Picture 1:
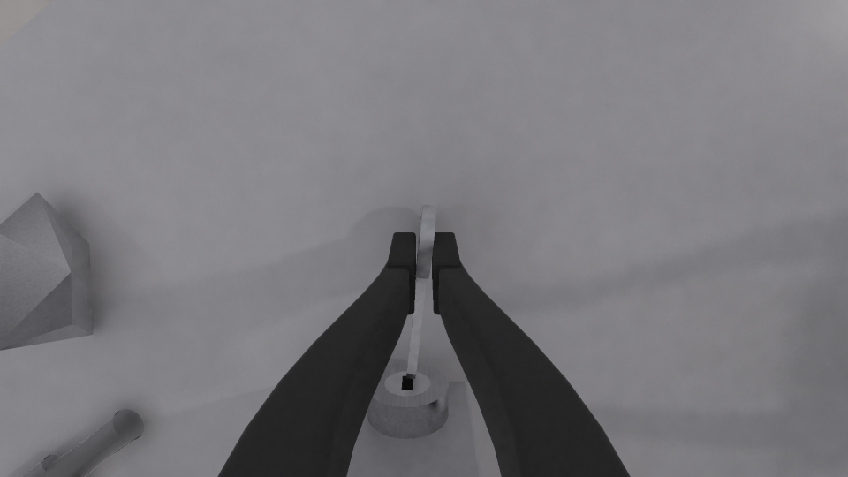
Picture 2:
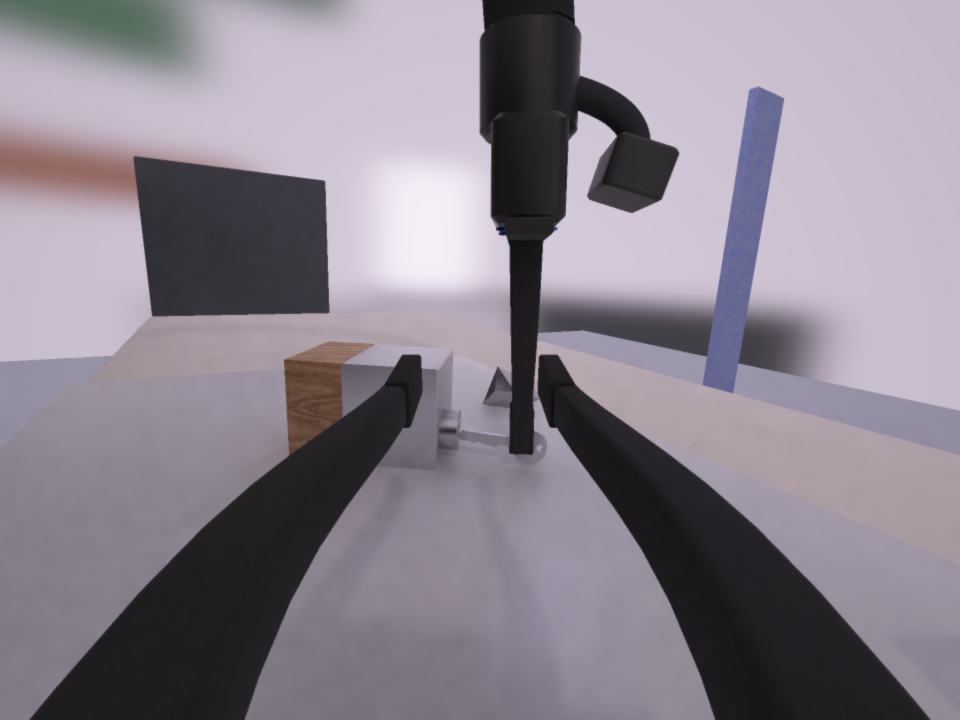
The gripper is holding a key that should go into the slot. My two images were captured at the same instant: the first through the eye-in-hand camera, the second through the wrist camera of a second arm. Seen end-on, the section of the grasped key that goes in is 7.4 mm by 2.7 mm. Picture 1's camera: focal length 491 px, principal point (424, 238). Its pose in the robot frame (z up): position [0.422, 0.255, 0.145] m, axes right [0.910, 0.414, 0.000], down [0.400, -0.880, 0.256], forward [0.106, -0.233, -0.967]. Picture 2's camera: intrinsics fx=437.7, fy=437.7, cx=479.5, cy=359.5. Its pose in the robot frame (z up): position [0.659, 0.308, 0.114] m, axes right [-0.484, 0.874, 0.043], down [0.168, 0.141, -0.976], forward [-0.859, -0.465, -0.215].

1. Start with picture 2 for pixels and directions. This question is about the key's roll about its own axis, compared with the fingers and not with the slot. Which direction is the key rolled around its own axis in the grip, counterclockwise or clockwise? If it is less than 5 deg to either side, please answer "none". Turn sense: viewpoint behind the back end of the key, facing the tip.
none
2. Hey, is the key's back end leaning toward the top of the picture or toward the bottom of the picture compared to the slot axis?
down
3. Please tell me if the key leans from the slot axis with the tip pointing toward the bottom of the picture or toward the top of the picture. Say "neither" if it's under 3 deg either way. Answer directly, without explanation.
up
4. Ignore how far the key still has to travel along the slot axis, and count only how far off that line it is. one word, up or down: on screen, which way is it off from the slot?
down
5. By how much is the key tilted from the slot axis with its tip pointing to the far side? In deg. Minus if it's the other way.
+5
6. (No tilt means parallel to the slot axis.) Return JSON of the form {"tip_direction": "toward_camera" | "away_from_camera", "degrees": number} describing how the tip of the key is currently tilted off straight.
{"tip_direction": "away_from_camera", "degrees": 5}
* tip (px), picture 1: (410, 376)
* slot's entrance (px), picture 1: (407, 383)
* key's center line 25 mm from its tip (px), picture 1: (419, 297)
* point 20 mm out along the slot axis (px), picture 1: (406, 319)
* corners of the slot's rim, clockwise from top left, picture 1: (402, 375), (413, 375), (412, 390), (401, 390)
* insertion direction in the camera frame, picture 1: [0.00, 0.97, 0.26]
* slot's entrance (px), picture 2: (458, 429)
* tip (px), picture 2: (458, 435)
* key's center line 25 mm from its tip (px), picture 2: (500, 441)
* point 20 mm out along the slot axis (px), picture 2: (492, 432)
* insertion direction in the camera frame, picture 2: [-1.00, -0.06, 0.07]
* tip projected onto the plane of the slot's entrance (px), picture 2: (458, 434)
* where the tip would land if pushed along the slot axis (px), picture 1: (410, 377)
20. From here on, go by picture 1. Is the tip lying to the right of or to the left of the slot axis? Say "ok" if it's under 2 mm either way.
ok
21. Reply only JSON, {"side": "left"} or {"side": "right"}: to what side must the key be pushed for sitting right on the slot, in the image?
{"side": "left"}
